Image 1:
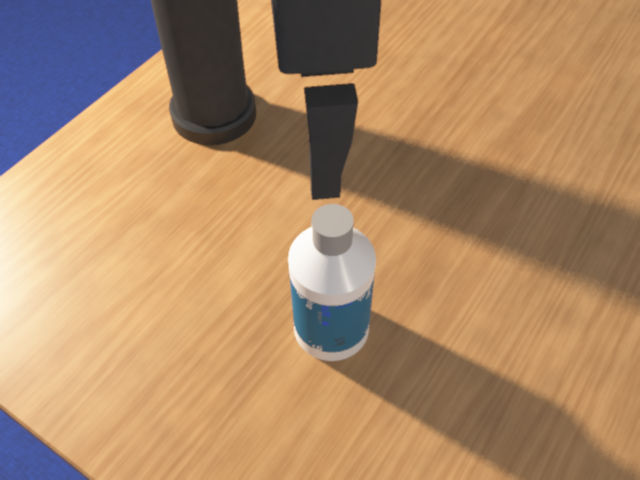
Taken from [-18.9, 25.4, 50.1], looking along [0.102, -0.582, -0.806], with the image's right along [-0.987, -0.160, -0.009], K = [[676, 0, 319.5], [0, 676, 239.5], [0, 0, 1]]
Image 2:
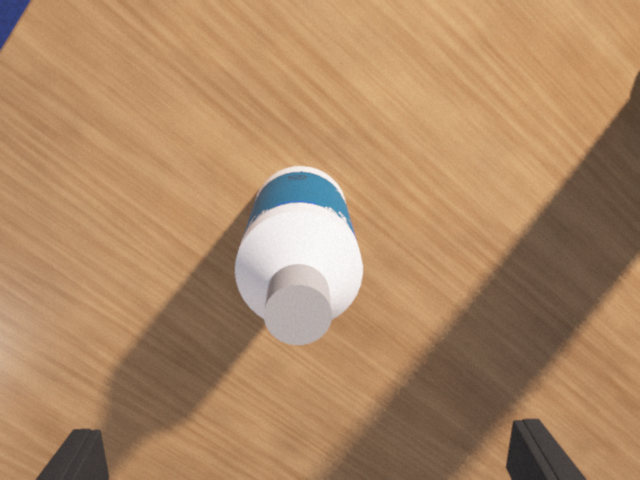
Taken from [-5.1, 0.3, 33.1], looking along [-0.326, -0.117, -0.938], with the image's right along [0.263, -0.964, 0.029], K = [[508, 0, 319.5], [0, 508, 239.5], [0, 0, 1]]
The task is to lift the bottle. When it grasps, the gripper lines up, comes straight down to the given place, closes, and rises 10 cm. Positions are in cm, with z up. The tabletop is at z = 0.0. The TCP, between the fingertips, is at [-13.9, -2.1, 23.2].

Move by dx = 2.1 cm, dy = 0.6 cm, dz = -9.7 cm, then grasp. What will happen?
The fingers miss it, and close on air.

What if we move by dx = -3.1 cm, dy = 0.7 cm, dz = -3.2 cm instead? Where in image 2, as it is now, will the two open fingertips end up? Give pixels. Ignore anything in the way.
[109, 448] and [416, 441]
